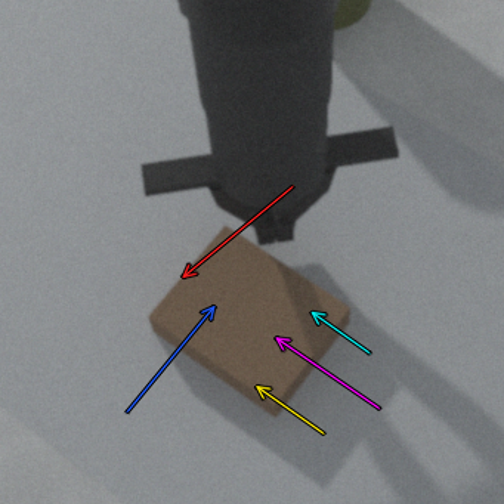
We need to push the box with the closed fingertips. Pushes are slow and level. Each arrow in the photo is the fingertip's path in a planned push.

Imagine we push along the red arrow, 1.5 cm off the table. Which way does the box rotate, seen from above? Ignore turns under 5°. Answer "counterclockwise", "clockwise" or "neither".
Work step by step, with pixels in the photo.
The push goes from (292, 186) to (183, 276).
In the photo, it goes mostly left.
The center of mass is at (250, 319).
The push's line passes above the center of mass.
Pushing left, above the center of mass, turns it counterclockwise.
Answer: counterclockwise
